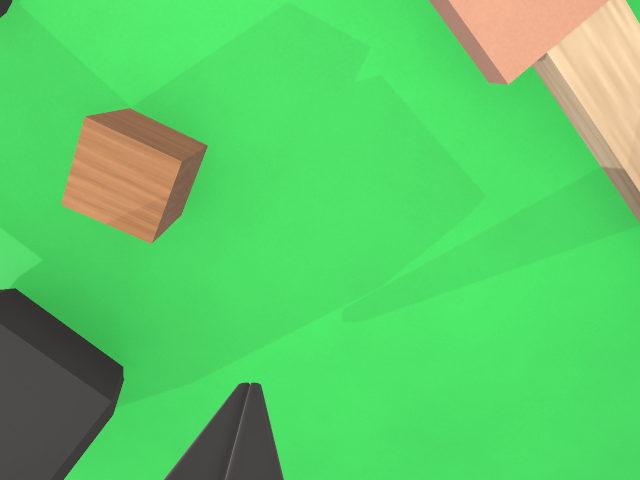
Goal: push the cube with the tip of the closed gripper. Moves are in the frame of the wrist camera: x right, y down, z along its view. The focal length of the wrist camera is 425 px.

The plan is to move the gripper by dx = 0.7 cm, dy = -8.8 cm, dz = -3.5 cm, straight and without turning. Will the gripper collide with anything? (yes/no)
no

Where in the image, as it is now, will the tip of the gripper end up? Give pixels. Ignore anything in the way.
[255, 45]
